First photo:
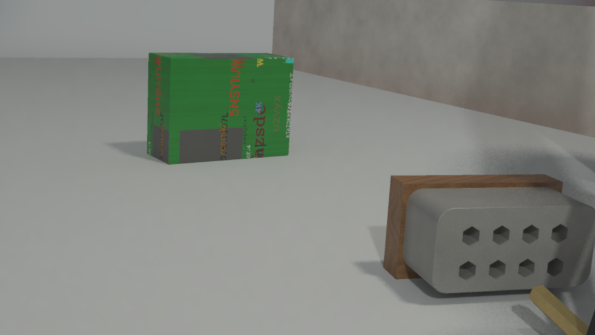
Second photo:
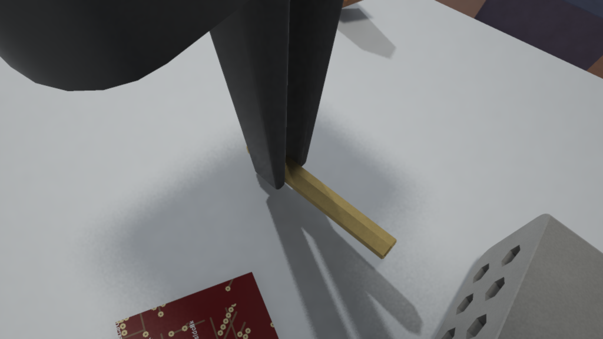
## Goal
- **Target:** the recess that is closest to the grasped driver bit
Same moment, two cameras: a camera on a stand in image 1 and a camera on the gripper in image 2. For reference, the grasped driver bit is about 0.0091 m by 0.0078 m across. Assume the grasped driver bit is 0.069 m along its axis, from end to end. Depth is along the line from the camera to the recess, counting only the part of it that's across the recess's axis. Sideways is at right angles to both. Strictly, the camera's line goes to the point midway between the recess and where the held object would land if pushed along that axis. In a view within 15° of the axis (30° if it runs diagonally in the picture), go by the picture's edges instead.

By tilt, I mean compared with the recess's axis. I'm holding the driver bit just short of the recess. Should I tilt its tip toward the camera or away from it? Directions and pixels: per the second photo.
Away from the camera.
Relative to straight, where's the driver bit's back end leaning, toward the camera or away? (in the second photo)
It's leaning away from the camera.
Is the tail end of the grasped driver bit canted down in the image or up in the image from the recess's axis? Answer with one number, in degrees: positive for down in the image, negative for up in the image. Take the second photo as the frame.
2
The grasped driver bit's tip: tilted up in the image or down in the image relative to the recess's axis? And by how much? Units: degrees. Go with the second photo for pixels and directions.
2 degrees up
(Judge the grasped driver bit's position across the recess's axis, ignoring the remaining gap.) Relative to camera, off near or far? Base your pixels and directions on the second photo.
Near
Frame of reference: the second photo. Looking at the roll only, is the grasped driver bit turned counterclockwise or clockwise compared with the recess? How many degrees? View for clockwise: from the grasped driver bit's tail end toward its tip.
16 degrees clockwise
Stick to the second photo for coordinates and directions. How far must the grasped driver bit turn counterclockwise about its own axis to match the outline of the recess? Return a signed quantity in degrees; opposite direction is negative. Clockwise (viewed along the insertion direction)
16
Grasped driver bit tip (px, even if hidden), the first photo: [537, 293]
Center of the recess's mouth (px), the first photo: [497, 269]
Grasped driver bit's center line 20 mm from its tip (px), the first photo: [562, 316]
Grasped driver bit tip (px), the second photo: [390, 250]
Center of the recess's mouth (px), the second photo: [464, 304]
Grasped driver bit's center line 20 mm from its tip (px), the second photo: [345, 215]
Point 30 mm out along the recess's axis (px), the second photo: [394, 245]
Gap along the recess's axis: 30.1 mm
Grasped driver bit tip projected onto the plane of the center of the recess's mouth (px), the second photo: [461, 310]
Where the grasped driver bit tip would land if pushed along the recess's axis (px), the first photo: [502, 269]
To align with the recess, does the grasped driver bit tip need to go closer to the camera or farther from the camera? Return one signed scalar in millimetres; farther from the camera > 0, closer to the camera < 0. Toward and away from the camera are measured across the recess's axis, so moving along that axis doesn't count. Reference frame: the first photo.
-2.3
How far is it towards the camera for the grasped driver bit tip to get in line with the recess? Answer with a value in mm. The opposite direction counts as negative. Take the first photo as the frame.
2.3
